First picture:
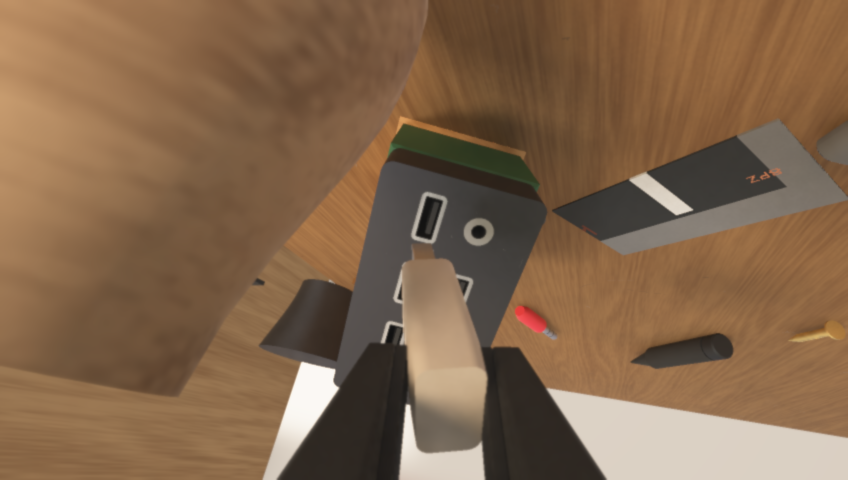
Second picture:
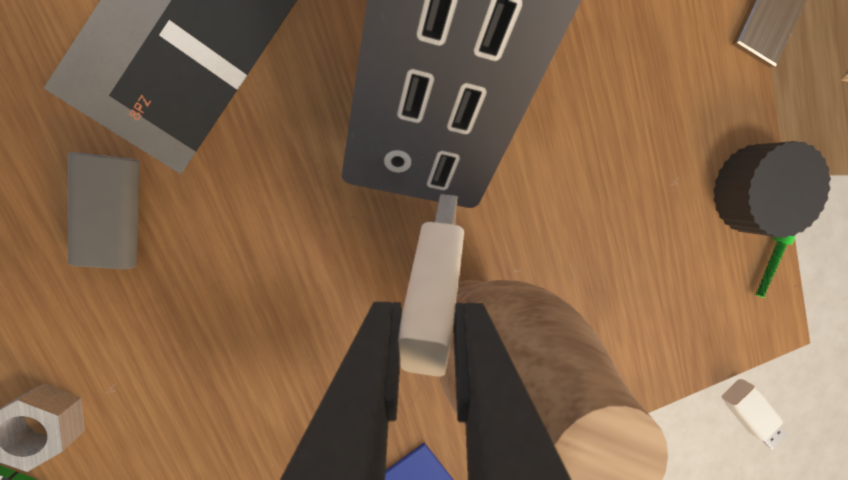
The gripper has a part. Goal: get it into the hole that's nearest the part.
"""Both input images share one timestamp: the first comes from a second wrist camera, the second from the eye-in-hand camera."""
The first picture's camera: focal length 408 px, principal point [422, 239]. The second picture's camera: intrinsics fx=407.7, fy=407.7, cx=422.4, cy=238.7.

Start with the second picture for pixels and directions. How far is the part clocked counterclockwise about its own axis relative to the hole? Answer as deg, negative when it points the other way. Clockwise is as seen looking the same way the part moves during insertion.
15.0
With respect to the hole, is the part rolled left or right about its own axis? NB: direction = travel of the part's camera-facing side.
Left
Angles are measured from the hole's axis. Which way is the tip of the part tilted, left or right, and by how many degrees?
Right, 8.7 degrees
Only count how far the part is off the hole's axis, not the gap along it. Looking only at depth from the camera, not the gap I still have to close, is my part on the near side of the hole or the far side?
It's on the near side.
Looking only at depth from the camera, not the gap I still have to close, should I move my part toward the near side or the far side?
Toward the far side.
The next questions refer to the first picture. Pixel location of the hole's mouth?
[428, 218]
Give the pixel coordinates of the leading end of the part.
[421, 266]
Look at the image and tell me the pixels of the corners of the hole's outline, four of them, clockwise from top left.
[426, 195], [443, 200], [431, 240], [414, 236]
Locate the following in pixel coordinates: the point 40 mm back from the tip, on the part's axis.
[447, 399]
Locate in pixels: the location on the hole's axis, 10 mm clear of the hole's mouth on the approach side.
[427, 233]
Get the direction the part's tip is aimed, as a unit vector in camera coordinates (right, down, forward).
[-0.09, -0.41, 0.91]
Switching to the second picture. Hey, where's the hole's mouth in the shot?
[442, 171]
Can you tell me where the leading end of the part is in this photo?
[447, 211]
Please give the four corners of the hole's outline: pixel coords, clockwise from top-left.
[441, 153], [456, 157], [444, 187], [429, 184]
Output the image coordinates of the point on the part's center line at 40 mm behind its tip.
[424, 347]
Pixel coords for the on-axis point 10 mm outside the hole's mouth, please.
[443, 192]
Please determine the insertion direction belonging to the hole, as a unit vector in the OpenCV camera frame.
[0.01, -0.74, 0.67]
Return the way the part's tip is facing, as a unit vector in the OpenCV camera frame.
[0.16, -0.74, 0.65]
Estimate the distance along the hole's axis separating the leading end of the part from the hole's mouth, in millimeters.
21.2 mm
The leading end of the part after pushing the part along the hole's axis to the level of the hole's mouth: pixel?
[445, 162]
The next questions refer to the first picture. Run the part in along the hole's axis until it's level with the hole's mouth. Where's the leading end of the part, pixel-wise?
[426, 230]
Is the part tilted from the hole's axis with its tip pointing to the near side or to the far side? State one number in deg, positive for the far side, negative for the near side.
1.3
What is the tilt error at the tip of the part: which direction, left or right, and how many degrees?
Left, 8.6°
